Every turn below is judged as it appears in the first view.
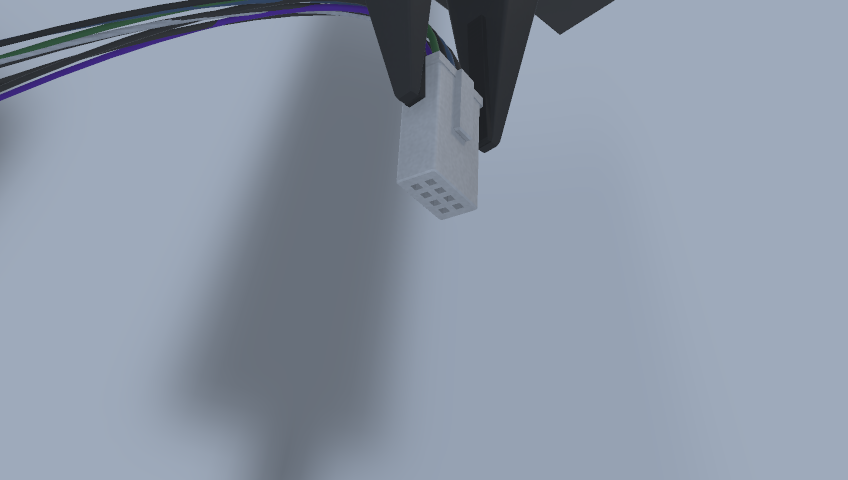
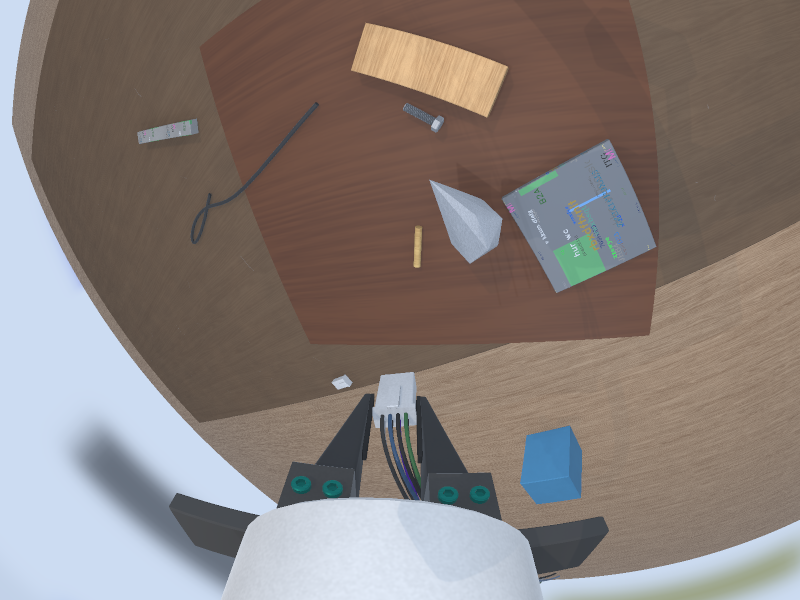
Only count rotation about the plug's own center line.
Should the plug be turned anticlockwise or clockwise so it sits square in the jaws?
Anticlockwise
